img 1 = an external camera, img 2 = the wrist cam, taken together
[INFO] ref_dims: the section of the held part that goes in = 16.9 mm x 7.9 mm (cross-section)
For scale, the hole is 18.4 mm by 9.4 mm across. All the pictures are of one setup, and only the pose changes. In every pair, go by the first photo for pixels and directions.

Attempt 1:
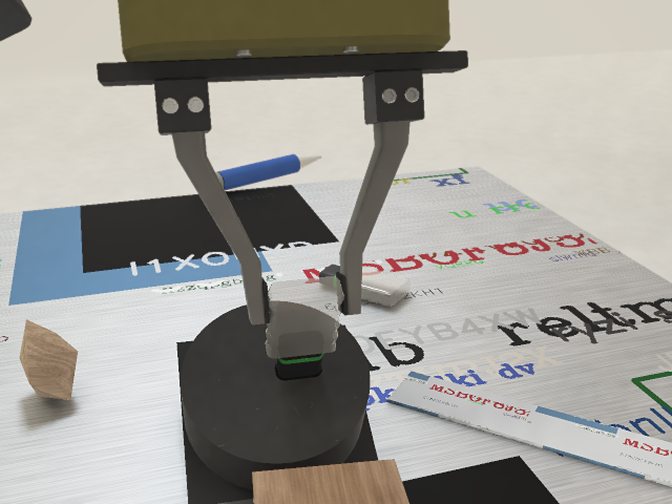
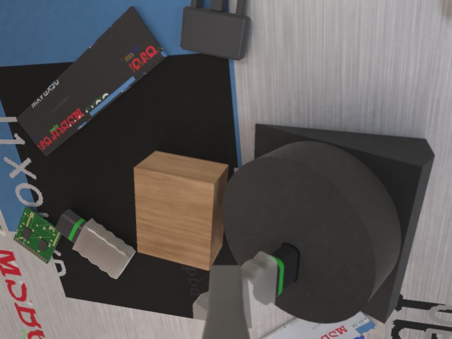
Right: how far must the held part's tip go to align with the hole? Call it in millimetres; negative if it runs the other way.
0.0
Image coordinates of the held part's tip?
(298, 368)

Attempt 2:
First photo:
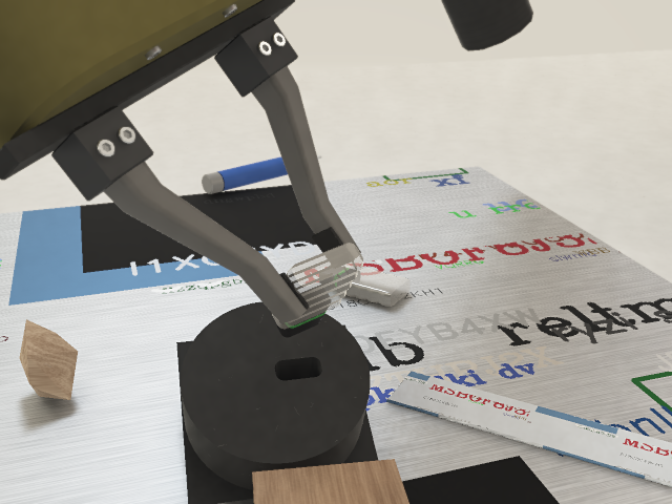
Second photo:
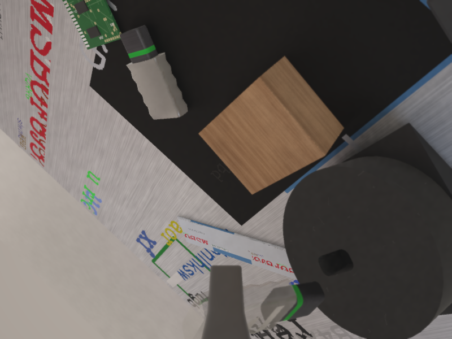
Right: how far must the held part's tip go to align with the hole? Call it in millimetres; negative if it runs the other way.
1.8
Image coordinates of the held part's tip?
(298, 322)
